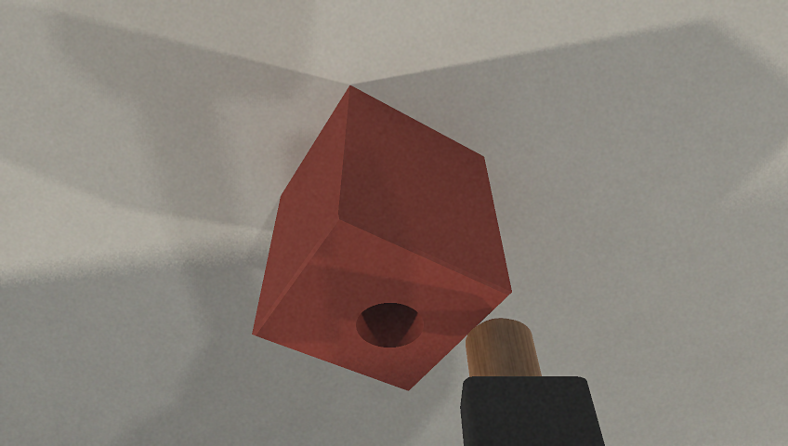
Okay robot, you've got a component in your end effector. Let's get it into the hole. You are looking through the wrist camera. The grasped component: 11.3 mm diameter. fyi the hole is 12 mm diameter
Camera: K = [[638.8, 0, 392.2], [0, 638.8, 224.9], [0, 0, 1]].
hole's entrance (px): [389, 325]
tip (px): [497, 334]
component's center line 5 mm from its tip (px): [501, 358]
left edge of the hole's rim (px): [356, 328]
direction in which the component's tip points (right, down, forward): [-0.02, -0.65, 0.76]
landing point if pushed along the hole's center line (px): [495, 321]
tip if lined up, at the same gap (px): [389, 339]
